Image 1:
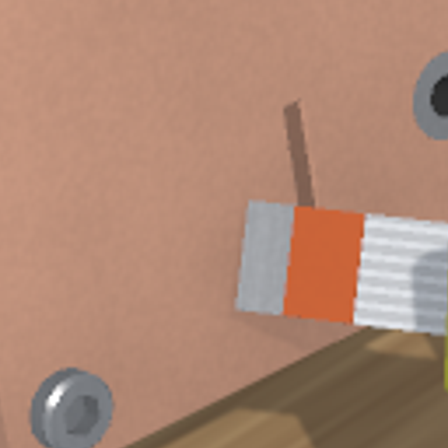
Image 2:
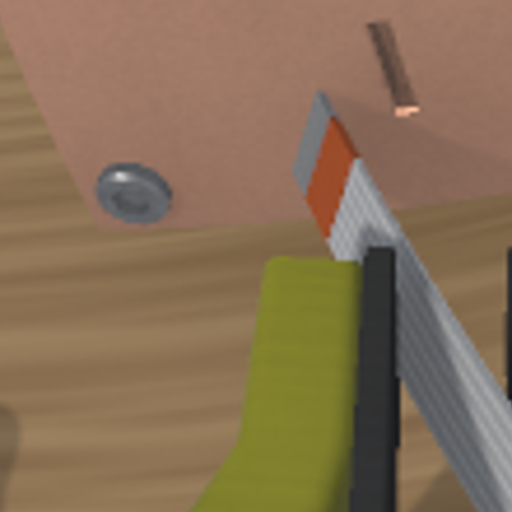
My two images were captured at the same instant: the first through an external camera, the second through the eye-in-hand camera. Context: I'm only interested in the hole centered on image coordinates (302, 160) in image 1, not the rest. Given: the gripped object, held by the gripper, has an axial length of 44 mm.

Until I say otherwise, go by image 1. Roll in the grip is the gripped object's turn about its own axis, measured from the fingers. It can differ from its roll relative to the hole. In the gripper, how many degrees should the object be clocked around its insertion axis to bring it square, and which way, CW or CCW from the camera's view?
17° CCW
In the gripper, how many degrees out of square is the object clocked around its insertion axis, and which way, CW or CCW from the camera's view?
17° CW
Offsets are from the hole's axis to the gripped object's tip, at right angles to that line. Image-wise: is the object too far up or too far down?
Too far down
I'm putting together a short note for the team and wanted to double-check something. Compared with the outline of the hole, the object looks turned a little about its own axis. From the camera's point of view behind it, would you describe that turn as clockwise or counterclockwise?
Clockwise
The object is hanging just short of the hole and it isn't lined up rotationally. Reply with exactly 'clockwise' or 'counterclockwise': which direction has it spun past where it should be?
clockwise
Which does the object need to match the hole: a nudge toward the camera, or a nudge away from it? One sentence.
It needs a nudge away from the camera.
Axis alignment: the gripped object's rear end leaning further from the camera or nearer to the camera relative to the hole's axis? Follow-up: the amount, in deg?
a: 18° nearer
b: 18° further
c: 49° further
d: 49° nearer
b
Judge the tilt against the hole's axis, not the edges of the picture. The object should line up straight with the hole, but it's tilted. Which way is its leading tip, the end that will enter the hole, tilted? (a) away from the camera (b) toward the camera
b
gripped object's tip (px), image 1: (244, 255)
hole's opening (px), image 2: (392, 68)
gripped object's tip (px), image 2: (308, 132)
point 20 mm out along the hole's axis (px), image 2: (383, 231)
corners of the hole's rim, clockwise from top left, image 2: (367, 25), (387, 23), (416, 109), (396, 111)
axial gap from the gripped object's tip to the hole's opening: 1.5 mm
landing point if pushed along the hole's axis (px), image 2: (309, 121)
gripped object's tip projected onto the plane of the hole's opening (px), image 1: (231, 250)
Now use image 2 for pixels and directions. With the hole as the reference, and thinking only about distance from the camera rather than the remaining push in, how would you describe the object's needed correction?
Closer to the camera
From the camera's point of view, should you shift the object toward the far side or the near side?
The near side
